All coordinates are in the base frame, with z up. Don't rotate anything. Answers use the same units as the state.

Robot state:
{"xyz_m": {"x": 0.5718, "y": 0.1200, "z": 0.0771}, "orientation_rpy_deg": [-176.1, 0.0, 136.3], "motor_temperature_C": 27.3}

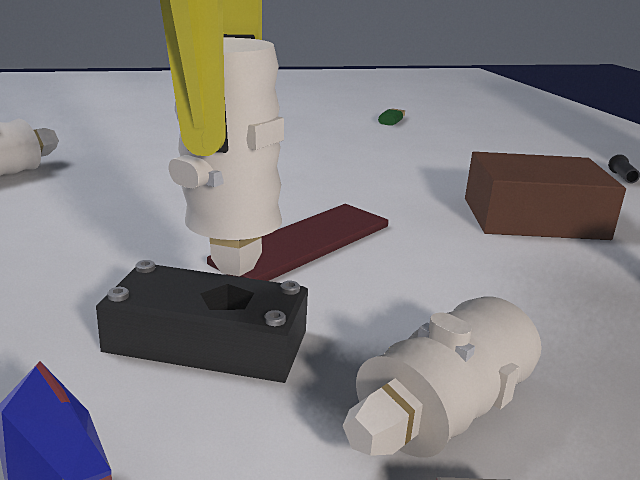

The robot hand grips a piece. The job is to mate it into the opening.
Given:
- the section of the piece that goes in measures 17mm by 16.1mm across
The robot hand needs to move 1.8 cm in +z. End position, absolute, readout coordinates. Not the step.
{"x": 0.5718, "y": 0.1200, "z": 0.0951}
